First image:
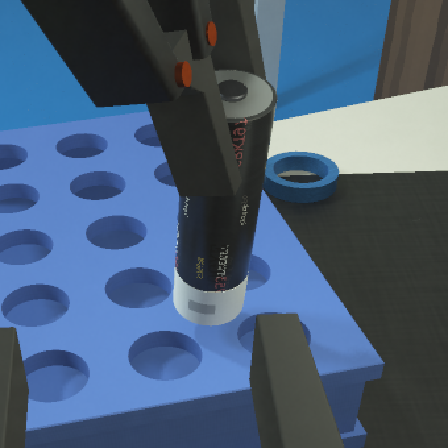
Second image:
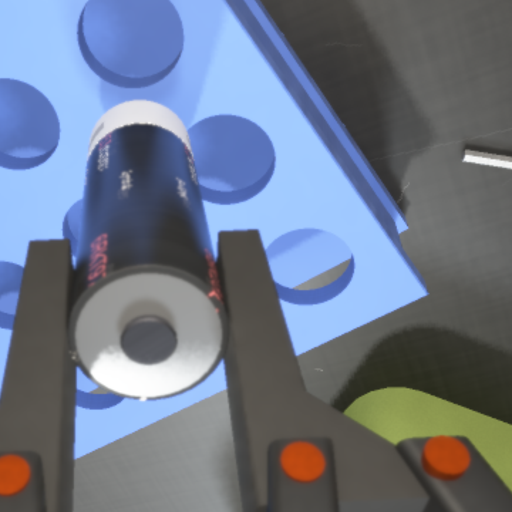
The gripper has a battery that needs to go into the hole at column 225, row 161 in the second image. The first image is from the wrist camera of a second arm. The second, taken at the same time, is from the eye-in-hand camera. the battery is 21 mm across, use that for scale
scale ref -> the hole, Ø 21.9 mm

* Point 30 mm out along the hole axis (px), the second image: (219, 232)
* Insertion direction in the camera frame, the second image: [0.13, -0.56, 0.82]
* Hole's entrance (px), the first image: (165, 354)
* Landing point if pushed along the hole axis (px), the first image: (207, 324)
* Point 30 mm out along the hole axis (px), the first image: (164, 271)
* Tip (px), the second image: (139, 149)

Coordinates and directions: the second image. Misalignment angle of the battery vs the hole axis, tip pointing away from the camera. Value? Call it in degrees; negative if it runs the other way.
7
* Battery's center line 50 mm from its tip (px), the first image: (223, 164)
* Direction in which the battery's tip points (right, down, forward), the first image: [0.01, 0.62, 0.79]
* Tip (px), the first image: (208, 299)
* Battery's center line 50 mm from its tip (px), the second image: (145, 263)
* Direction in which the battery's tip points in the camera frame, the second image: [-0.01, -0.48, 0.88]

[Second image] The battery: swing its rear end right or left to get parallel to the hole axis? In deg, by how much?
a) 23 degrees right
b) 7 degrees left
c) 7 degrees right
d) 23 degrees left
b

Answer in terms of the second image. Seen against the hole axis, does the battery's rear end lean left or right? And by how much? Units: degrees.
Right, 7 degrees
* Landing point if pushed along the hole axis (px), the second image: (144, 130)

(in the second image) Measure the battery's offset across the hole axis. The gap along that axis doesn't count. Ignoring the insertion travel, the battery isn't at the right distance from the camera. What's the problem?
It's too close to the camera.

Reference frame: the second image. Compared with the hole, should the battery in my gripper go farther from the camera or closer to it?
It should go farther from the camera.

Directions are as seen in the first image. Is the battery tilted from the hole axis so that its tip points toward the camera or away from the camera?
Away

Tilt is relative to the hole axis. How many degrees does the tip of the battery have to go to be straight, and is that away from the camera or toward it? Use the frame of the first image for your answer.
10°, toward the camera
